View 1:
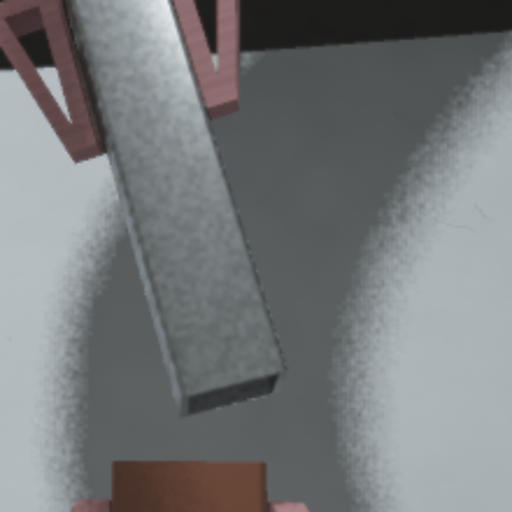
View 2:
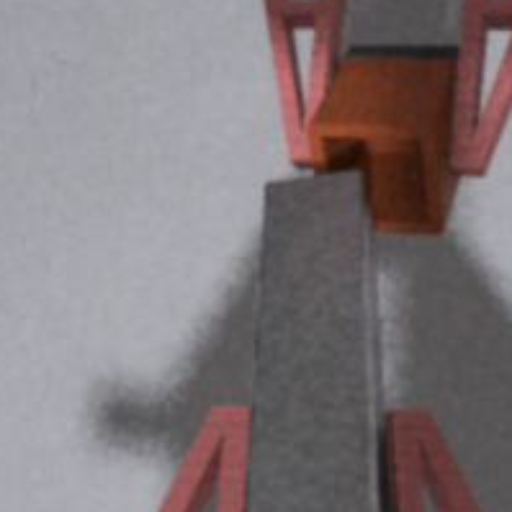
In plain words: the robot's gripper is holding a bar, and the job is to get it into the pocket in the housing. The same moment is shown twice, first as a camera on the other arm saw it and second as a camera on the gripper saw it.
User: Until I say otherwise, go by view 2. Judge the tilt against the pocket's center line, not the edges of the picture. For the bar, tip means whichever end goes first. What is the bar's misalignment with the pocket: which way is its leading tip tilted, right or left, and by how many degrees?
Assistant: Left, 14 degrees

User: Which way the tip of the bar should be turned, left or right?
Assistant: It should be turned to the right.

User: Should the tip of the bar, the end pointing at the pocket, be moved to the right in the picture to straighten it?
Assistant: Yes

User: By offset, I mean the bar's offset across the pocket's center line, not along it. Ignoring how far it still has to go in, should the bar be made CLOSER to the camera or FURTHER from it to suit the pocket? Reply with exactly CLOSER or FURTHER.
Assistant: CLOSER

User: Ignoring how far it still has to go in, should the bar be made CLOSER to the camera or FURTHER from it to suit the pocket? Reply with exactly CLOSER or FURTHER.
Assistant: CLOSER

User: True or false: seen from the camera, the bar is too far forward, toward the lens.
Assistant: False

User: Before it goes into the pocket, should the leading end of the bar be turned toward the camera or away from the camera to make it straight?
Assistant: toward

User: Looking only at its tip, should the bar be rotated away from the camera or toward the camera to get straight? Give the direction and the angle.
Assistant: Toward the camera, 5°

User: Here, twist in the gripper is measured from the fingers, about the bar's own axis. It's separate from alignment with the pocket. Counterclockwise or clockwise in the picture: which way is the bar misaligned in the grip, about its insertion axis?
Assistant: counterclockwise

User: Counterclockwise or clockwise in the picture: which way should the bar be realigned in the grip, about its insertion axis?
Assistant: clockwise

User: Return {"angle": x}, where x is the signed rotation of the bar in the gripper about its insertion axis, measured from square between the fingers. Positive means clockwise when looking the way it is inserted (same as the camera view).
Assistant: {"angle": -9}

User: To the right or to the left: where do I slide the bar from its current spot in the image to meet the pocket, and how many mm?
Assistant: To the right, 5 mm

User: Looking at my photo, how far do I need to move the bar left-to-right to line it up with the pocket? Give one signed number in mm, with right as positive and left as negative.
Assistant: +5 mm

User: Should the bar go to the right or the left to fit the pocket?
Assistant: It should go to the right.
